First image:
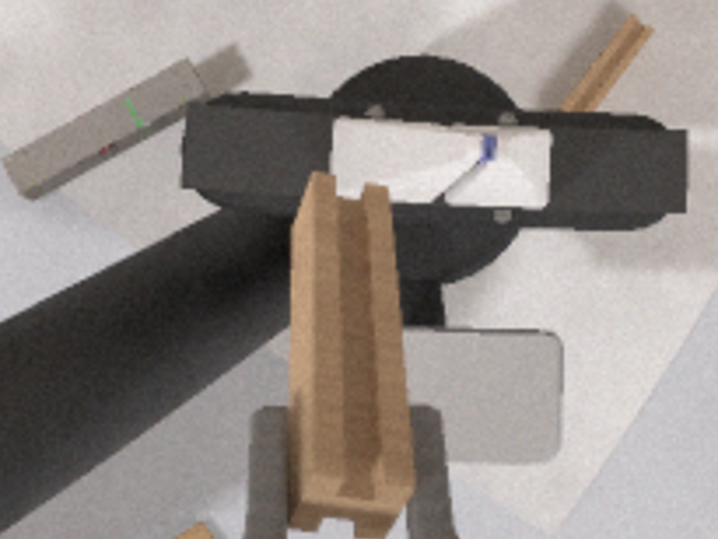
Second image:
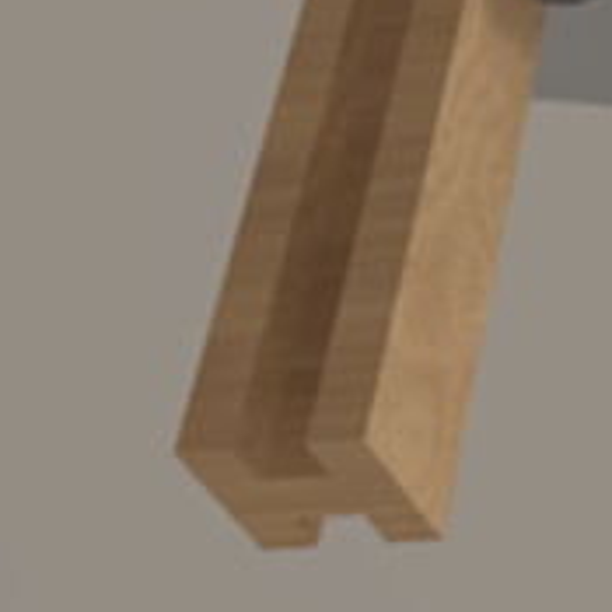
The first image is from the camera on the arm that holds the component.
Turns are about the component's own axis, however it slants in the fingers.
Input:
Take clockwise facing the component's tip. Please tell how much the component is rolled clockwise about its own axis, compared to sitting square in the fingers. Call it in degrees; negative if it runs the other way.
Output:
-15
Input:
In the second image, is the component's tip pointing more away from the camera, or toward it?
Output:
toward
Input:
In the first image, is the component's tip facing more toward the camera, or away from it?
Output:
away
